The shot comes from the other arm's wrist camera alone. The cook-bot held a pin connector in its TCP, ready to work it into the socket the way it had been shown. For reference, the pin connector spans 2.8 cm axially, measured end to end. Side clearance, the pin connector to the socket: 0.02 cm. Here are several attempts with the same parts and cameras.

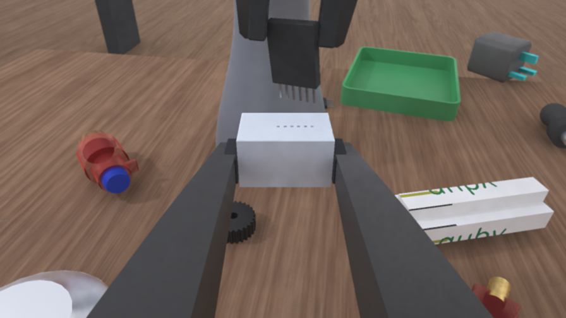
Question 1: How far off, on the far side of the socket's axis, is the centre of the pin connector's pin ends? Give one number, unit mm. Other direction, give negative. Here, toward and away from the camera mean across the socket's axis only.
-4
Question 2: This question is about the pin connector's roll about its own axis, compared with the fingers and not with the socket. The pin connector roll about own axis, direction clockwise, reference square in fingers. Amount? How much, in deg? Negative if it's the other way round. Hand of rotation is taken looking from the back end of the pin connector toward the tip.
24
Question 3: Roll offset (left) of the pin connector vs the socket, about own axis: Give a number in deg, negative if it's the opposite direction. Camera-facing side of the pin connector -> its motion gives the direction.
27
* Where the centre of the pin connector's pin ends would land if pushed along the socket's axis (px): (296, 131)

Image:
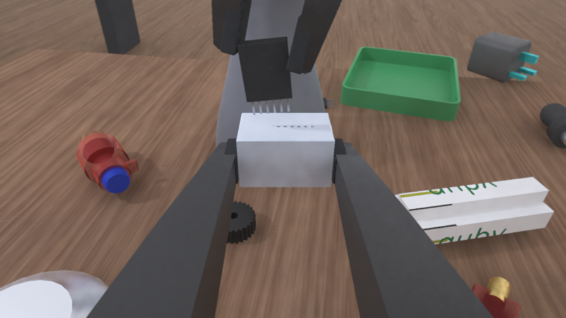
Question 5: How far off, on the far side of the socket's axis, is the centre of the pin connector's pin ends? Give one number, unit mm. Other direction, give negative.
1
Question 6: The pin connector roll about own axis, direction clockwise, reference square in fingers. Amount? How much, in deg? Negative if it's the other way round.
-15
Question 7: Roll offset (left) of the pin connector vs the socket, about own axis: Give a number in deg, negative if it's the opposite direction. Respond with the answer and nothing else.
-1
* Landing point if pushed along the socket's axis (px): (271, 125)

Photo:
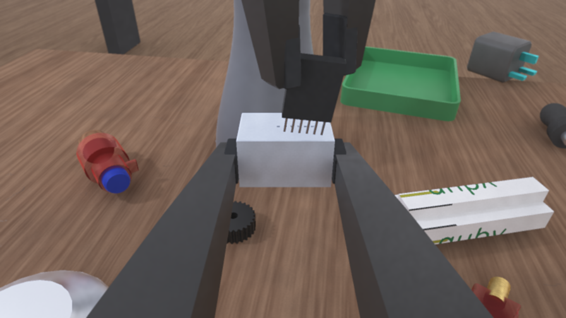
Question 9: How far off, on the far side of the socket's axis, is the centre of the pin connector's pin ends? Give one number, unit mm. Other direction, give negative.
-14
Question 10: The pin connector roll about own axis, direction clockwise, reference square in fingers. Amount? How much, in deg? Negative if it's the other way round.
29
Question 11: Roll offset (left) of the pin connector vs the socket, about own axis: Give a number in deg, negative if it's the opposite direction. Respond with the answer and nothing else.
-2
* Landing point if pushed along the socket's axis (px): (302, 144)
